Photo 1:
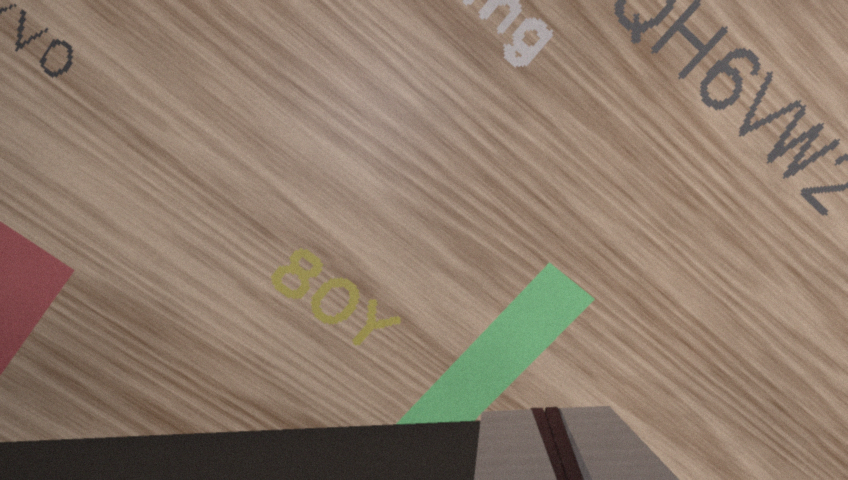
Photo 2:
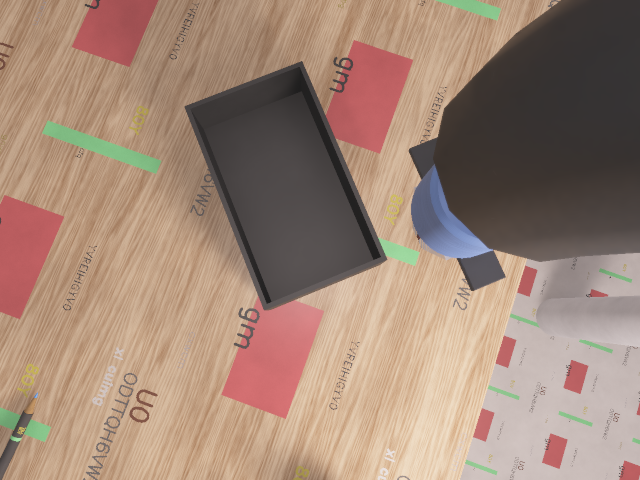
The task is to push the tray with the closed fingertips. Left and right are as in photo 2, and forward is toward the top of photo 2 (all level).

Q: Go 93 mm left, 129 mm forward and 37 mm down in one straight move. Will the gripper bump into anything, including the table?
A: Yes
